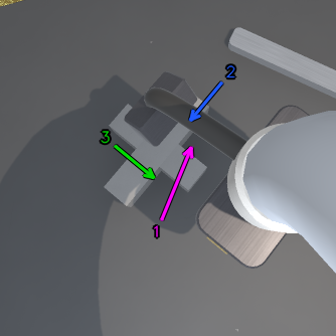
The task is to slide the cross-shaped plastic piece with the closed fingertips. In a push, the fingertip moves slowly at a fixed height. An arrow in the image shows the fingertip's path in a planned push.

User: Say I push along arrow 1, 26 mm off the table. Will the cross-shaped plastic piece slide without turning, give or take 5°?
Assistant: No

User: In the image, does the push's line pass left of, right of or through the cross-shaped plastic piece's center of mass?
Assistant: Right of it

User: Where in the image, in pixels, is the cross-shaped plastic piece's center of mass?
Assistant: (158, 149)

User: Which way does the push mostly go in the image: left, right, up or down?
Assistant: up
